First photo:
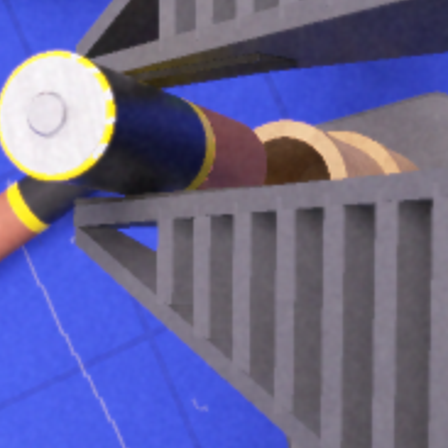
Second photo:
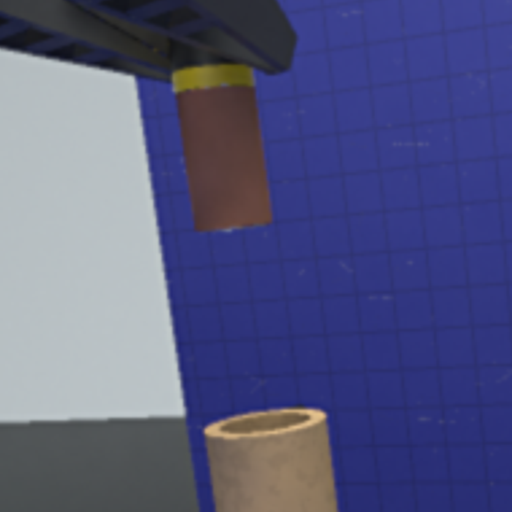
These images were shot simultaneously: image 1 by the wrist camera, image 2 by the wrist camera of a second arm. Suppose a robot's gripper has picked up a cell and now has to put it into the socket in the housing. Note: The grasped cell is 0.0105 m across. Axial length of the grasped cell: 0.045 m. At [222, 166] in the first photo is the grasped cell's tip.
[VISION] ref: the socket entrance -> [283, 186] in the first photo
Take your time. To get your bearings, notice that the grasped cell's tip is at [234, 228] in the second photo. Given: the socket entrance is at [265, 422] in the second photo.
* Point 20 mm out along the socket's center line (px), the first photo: [235, 172]
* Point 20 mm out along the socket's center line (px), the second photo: [246, 280]
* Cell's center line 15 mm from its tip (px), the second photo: [218, 114]
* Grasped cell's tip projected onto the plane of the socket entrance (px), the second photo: [260, 424]
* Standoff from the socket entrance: 27.1 mm
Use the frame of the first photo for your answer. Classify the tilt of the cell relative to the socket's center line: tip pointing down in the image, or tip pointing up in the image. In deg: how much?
0°
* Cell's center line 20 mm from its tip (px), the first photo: [158, 147]
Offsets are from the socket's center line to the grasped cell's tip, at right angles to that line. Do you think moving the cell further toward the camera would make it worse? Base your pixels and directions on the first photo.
Yes
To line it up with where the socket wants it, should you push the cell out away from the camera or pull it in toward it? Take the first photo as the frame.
Push out
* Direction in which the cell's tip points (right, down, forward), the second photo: [0.10, 0.98, 0.19]
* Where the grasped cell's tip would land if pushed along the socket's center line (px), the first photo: [288, 186]
